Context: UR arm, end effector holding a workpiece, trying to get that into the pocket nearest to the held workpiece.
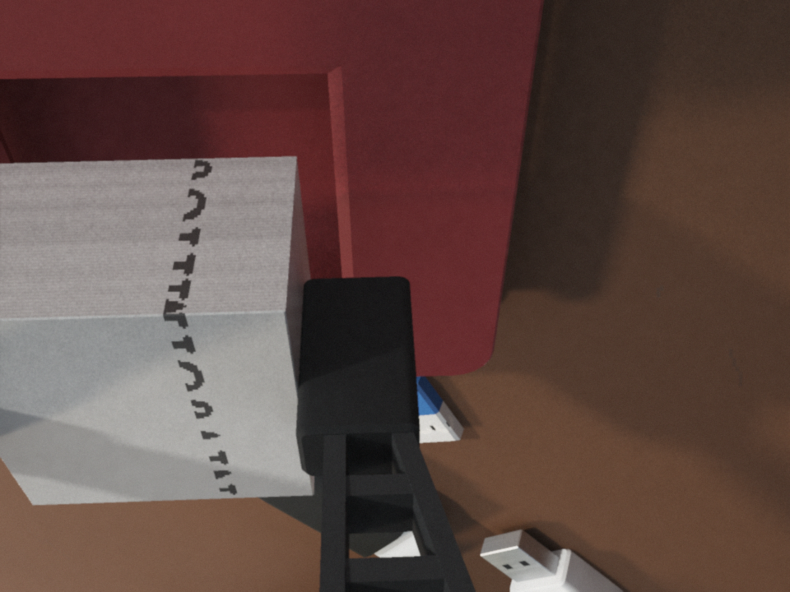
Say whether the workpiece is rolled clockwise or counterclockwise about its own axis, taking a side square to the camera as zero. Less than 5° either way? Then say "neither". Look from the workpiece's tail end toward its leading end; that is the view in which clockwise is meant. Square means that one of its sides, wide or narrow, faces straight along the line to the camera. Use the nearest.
counterclockwise
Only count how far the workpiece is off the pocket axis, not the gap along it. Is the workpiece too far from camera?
No
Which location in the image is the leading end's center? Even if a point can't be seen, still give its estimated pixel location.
(173, 267)
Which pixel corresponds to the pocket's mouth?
(184, 214)
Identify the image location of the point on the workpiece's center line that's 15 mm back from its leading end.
(150, 378)
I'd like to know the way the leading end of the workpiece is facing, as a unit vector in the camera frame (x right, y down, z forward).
[-0.04, -0.73, 0.68]
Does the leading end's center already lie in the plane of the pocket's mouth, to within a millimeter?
no
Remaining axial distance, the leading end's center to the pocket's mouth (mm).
11.6 mm
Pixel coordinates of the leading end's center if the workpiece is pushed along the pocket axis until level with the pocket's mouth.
(188, 198)
